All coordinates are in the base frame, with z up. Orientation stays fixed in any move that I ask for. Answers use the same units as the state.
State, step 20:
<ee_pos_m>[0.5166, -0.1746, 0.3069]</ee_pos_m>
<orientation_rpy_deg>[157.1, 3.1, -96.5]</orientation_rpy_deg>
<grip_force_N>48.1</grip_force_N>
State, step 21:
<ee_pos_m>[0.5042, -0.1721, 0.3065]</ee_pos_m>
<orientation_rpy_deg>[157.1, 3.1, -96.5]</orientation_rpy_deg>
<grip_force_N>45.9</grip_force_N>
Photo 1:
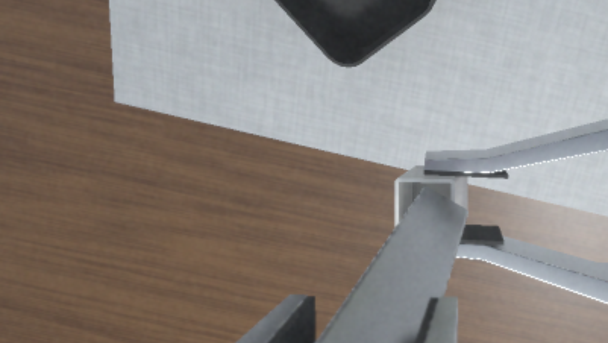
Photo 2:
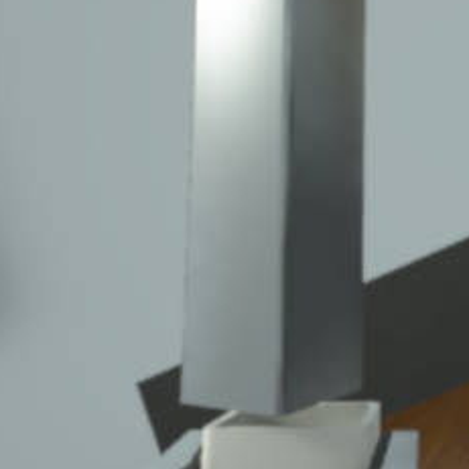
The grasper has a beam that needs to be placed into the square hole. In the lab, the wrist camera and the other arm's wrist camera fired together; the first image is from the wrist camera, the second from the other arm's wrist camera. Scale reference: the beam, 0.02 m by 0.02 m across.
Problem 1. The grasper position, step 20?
[0.5166, -0.1746, 0.3069]
